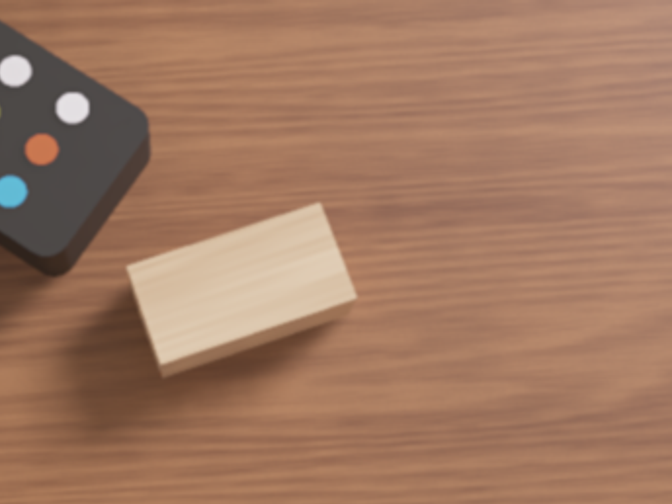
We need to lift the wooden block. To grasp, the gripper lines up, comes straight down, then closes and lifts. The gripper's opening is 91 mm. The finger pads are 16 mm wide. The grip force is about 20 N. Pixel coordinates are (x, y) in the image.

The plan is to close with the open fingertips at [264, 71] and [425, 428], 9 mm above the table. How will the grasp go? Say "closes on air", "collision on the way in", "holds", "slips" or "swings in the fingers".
holds
